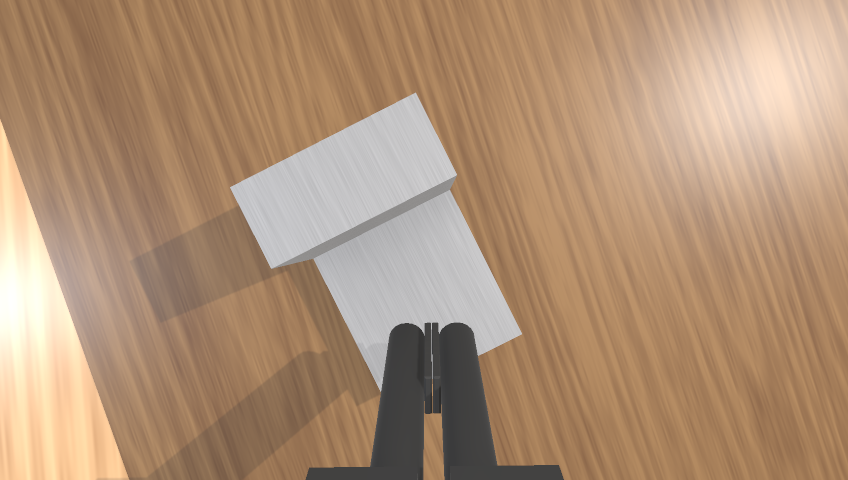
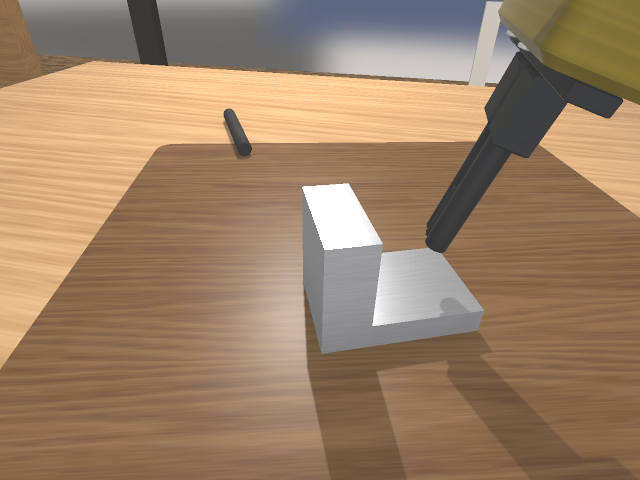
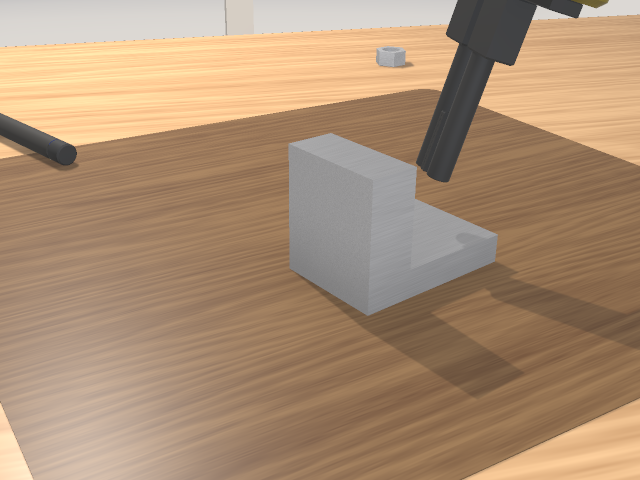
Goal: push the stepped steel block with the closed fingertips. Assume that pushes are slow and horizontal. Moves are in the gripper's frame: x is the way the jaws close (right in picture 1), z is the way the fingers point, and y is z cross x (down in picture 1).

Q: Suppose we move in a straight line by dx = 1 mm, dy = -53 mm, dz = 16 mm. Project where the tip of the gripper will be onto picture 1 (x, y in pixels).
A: (432, 167)

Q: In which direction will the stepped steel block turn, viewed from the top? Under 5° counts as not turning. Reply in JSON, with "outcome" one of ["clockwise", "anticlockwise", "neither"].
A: {"outcome": "anticlockwise"}
